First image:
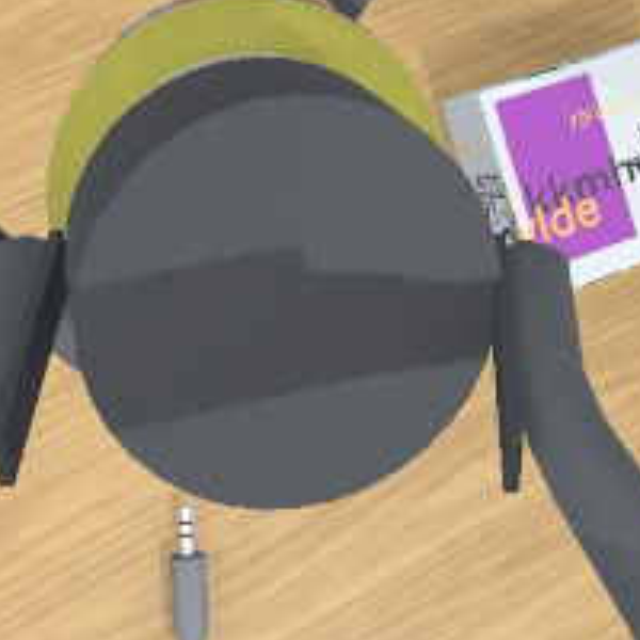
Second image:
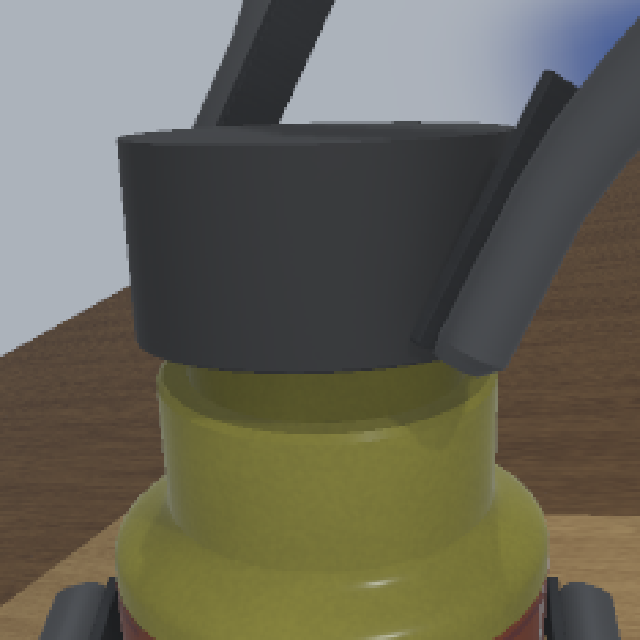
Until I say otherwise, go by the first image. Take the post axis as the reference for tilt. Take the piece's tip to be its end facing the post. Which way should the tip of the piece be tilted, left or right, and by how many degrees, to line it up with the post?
Right, 8 degrees

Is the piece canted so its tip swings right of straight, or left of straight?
Left

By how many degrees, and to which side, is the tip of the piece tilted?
8° to the left

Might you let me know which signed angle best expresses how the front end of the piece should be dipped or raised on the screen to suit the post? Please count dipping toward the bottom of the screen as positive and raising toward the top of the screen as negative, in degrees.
+4°
